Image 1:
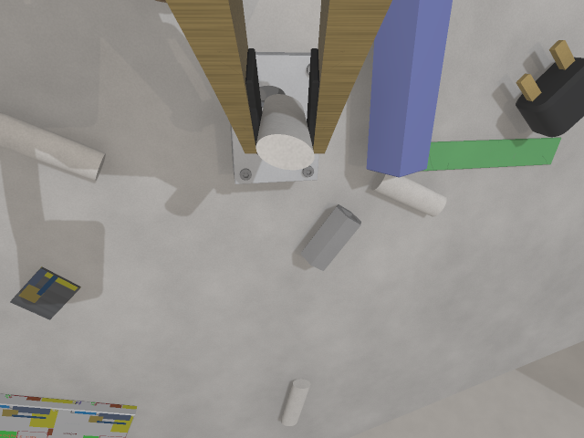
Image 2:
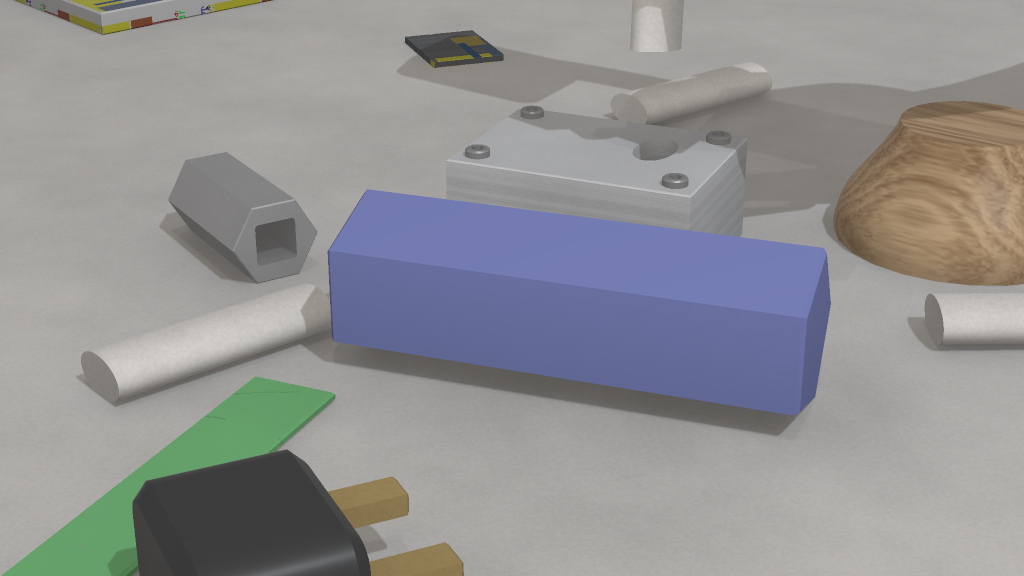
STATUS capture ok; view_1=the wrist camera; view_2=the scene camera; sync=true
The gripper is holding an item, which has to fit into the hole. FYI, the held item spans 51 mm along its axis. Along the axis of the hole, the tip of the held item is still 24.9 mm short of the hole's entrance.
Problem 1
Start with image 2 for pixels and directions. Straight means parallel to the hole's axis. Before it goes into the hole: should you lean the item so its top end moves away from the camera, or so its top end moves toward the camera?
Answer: toward
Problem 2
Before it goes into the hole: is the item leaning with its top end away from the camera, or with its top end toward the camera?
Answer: away
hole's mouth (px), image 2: (655, 149)
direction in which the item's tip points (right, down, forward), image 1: [-0.03, -0.51, 0.86]
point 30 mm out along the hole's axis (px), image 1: (278, 110)
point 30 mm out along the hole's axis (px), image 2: (660, 23)
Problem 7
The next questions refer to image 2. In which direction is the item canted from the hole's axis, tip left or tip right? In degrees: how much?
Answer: left, 1°
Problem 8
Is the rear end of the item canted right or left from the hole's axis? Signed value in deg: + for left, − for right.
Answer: -1
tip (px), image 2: (655, 48)
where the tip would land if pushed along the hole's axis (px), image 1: (274, 96)
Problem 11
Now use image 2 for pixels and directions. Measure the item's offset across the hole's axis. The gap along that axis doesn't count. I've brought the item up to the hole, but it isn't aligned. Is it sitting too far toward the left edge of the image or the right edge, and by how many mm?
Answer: The left edge, 0.7 mm
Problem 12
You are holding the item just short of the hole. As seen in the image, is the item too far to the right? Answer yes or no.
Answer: No
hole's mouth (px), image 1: (268, 97)
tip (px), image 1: (284, 107)
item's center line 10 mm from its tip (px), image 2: (658, 4)
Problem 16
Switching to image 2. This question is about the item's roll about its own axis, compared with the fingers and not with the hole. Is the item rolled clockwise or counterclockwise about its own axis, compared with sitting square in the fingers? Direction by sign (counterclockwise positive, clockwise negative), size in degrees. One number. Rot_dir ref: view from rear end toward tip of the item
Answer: -15
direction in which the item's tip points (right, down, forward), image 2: [-0.03, 0.97, 0.25]
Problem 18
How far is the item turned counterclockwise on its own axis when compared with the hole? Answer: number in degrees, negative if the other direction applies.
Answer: -13
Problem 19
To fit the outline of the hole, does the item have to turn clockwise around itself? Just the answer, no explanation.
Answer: no
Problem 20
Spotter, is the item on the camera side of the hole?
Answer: Yes
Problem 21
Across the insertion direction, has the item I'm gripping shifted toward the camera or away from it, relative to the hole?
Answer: It has shifted toward the camera.
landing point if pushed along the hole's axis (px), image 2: (652, 153)
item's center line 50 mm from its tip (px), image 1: (285, 151)
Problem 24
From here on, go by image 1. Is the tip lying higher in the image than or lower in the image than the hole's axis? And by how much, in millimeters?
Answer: higher, 0.1 mm
